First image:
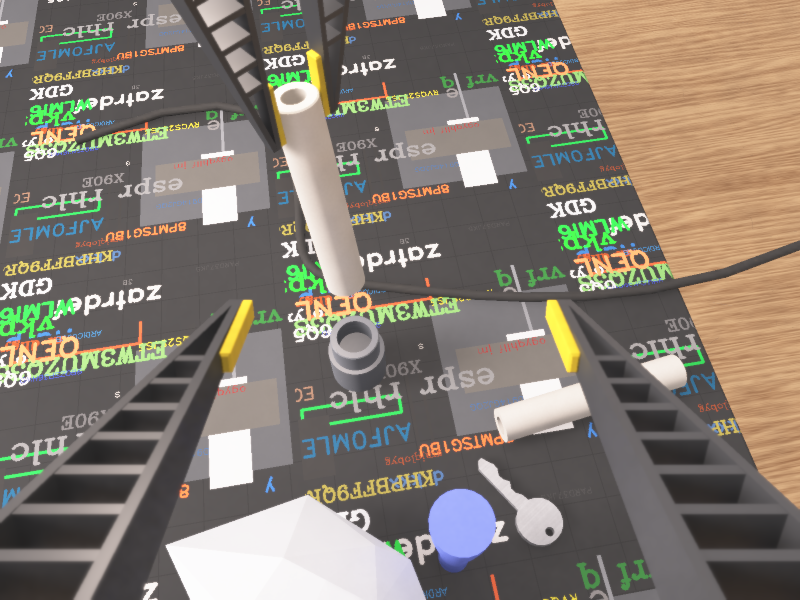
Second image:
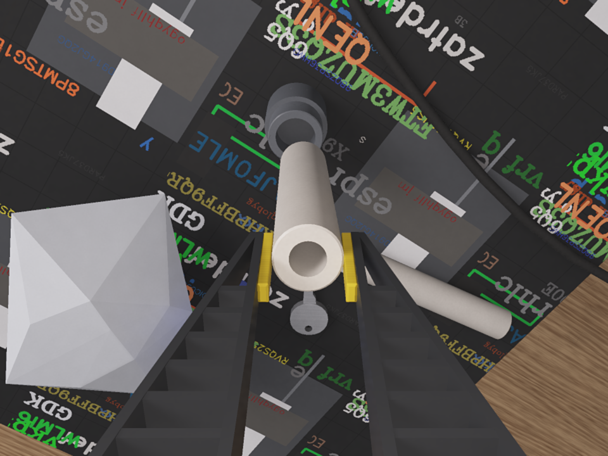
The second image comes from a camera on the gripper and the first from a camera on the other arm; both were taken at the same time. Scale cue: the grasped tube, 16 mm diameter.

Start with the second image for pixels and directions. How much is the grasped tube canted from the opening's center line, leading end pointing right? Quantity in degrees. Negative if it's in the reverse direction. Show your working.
Leading end at x=303, y=164
50 mm back along its center line: x=305, y=205
If it were straight, that would be at x=302, y=231
The difference has a component of 2.1 px right
At about 3.56 px/mm, that's 2.1 / 3.56 = 0.6 mm
Its rear end leans asin(0.6 / 50) = 1° that way, so its leading end points left
Final answer: -1

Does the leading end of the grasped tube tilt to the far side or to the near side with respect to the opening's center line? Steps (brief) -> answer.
Leading end at x=303, y=164
50 mm back along its center line: x=305, y=205
If it were straight, that would be at x=302, y=231
The difference has a component of 25.0 px to the near side
At about 3.17 px/mm, that's 25.0 / 3.17 = 7.9 mm
Its rear end leans asin(7.9 / 50) = 9° that way, so its leading end points to the far side
Final answer: Far side

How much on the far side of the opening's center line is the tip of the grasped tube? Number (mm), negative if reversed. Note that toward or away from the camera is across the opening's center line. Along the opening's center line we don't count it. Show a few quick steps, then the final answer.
The second image: leading end at x=303, y=164, opening at x=295, y=137
The first image: leading end at x=345, y=281, opening at x=354, y=336
Let g be the gap along the axis, d the offset away from the second image's camera, and s the offset to the right in the second image
s ≈ 3.2 mm
In the second image it looks 9.1 mm out along the axis: 0.34 g + 0.94 d - 0.02 s = 9.1
In the first image it looks 23.1 mm out along the axis: 0.47 g - 0.75 d + 0.46 s = 23.1
Solving: g = 39.0 mm, d = -4.4 mm
Final answer: -4.4
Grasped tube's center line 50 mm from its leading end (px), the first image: x=320, y=193
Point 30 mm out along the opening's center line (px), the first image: x=348, y=303
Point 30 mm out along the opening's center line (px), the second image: x=294, y=165
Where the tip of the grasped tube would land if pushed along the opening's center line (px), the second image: x=303, y=127
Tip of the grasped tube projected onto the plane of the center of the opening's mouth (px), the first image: x=353, y=326
